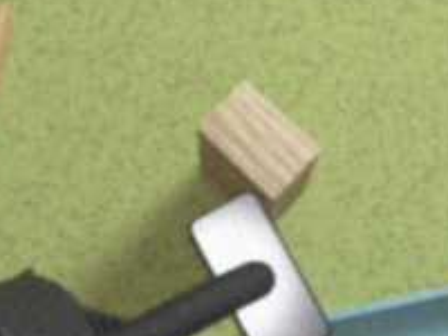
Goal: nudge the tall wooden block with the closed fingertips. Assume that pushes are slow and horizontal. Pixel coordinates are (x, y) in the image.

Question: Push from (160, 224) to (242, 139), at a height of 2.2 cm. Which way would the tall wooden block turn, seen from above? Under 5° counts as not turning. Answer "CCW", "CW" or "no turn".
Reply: CW
